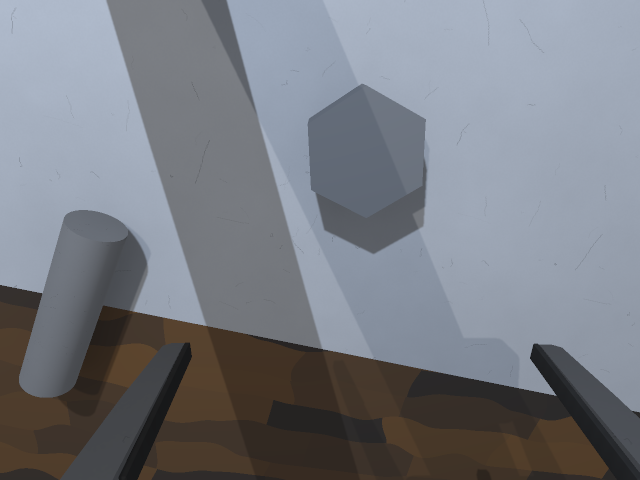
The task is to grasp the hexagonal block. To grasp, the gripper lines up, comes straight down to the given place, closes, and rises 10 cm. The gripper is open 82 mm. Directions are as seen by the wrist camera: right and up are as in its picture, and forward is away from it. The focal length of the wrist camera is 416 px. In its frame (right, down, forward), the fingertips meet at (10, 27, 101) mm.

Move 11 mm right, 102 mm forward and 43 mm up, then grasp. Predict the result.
It slips out as the fingers close.

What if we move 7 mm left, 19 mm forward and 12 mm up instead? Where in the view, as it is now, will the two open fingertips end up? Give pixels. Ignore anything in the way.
(188, 290) and (473, 291)

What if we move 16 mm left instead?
(123, 349) and (463, 350)

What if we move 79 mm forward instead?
(247, 301) and (438, 301)
